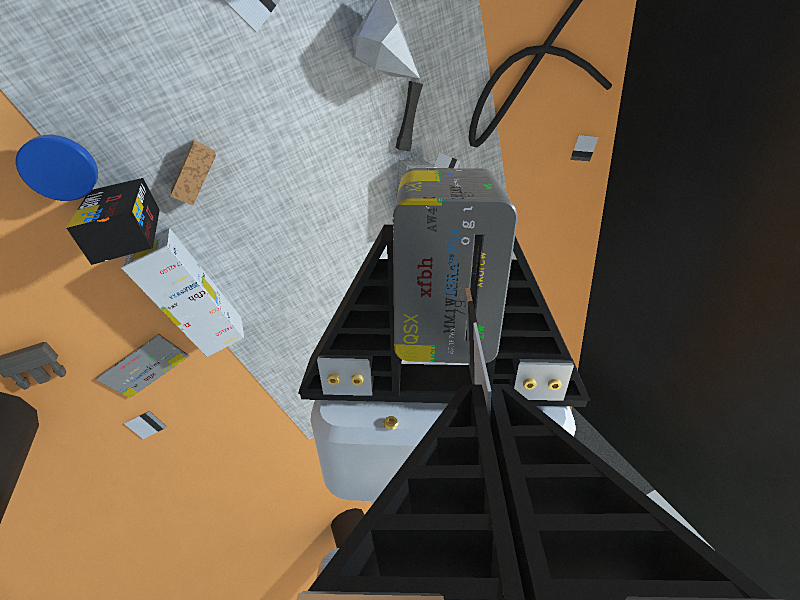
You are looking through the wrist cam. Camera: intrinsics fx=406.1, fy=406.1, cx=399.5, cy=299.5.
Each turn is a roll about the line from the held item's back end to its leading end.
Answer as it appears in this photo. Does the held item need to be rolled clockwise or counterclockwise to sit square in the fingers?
Clockwise
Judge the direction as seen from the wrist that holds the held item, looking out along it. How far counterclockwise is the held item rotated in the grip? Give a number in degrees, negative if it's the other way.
3
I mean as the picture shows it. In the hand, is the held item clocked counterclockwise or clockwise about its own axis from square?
Counterclockwise
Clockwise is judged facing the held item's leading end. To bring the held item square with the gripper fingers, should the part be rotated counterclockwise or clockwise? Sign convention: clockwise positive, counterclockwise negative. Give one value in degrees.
-3
